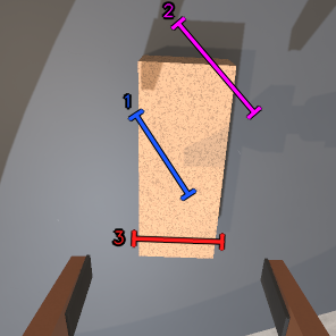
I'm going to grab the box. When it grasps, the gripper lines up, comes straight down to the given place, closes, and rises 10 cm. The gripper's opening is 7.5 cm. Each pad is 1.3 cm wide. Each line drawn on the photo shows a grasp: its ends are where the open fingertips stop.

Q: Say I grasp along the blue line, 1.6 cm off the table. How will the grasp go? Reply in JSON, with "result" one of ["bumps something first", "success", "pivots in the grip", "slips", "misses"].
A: {"result": "bumps something first"}
